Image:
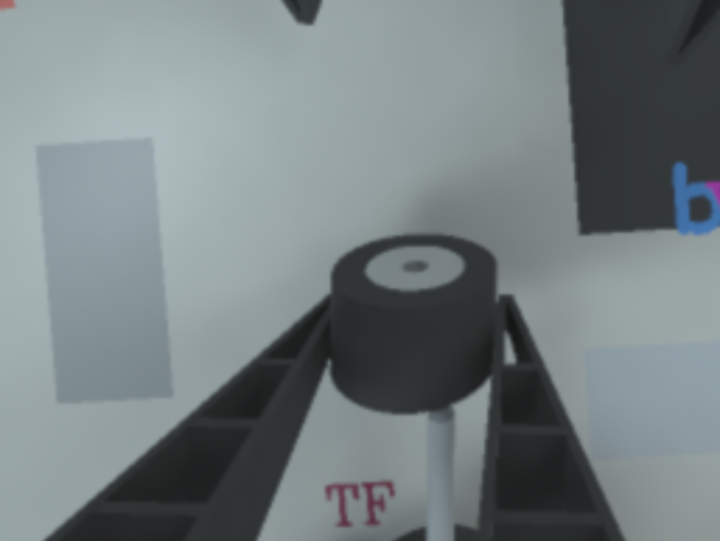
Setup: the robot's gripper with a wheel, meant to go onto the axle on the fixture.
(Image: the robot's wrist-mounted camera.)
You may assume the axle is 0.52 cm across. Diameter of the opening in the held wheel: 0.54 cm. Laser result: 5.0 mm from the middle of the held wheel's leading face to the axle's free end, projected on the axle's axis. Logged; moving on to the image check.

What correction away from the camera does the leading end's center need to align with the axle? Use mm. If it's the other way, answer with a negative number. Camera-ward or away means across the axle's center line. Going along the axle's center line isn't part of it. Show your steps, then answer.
Leading end at x=414, y=363, axle at x=441, y=408
Gap along the axis ≈ 5.0 mm
Pushed straight on, it lands at x=414, y=388
Its miss has a component of 22.1 px away from the camera
Scale that way ≈ 3.39 px/mm
Offset = 22.1 / 3.39 = 6.5 mm
So: -6.5

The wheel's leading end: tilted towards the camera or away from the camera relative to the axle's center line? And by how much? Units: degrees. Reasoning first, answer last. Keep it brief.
If it were straight, the wheel would be seen about 58° from end-on
It's seen about 60° from end-on
Its tail end leans 60 - 58 = 2° away from the camera, so its leading end points towards the camera
So: 2° towards
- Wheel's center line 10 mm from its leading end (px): x=414, y=313
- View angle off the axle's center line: 55°
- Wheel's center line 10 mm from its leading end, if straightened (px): x=414, y=314
